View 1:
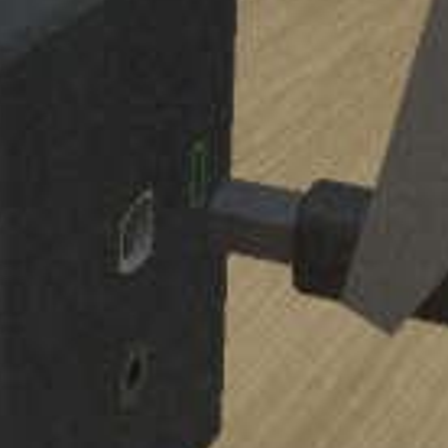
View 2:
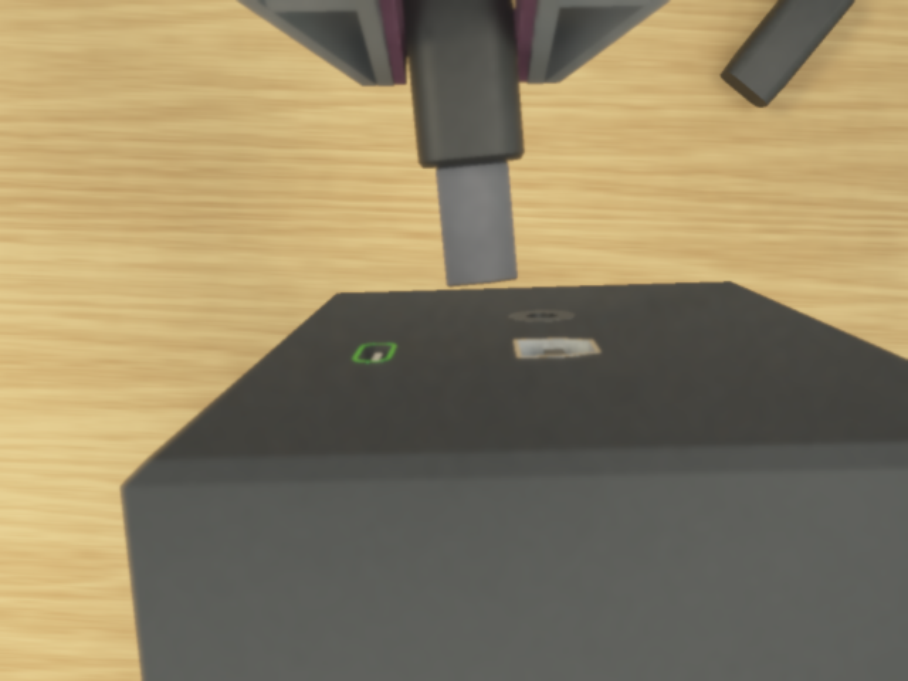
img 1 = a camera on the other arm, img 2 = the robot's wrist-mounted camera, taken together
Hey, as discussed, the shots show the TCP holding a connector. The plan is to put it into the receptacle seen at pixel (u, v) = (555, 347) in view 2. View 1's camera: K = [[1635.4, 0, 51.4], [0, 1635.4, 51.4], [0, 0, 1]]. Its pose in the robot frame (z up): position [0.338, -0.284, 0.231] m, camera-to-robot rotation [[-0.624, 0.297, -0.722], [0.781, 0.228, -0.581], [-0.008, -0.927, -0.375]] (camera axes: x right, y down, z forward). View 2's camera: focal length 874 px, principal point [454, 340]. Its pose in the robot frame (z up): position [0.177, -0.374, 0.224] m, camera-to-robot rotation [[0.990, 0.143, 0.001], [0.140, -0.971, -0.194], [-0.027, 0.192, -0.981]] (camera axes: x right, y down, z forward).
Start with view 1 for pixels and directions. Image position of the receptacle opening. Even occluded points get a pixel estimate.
[135, 235]
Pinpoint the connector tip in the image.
[215, 215]
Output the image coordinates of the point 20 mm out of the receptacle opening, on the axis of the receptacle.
[283, 271]
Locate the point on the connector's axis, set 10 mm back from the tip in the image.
[290, 231]
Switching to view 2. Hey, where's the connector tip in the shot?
[482, 279]
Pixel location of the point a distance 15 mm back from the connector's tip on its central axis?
[469, 134]
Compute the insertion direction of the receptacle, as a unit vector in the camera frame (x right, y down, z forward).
[0.03, 0.98, 0.19]
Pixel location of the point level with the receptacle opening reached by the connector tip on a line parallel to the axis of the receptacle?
[484, 351]
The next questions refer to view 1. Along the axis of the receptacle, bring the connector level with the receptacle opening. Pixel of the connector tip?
[161, 202]
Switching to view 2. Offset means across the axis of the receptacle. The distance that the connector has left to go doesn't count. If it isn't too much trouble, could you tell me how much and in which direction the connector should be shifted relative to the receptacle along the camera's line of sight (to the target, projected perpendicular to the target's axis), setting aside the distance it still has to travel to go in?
1.4 mm away from the camera
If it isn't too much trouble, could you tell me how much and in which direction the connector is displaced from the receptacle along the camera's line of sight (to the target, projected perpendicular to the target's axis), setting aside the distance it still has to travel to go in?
1.4 mm toward the camera
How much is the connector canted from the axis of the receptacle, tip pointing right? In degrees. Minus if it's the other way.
4
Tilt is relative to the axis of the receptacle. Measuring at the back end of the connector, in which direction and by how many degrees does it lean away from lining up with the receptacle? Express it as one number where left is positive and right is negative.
+4°
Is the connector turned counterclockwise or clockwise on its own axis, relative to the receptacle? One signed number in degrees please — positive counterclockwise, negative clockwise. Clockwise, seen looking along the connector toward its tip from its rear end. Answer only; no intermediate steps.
1
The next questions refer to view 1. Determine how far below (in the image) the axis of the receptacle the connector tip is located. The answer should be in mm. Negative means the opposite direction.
-4.8
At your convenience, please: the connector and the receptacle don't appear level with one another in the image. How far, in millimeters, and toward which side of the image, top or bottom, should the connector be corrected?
Toward the bottom, 4.8 mm
